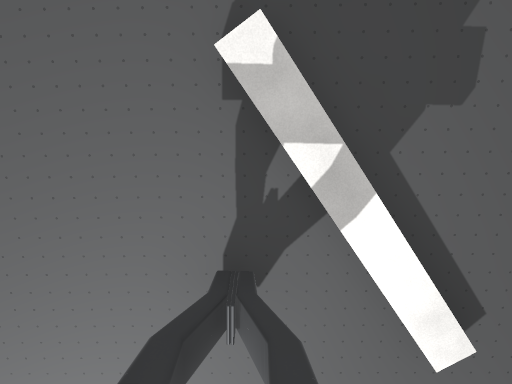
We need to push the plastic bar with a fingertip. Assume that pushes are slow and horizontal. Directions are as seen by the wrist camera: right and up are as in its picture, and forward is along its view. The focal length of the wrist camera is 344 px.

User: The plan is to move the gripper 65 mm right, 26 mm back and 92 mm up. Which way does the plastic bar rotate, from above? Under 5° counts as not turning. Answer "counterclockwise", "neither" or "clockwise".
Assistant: clockwise
